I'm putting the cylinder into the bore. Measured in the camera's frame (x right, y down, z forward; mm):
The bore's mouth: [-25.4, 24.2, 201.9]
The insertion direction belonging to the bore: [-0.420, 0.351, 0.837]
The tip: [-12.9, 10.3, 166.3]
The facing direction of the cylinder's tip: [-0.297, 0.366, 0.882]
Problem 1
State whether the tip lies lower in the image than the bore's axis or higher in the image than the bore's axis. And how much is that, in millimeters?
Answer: 1 mm lower
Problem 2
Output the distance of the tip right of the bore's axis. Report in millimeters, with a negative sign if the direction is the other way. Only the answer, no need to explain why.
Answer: -5
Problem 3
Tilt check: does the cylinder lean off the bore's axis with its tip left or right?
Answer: right
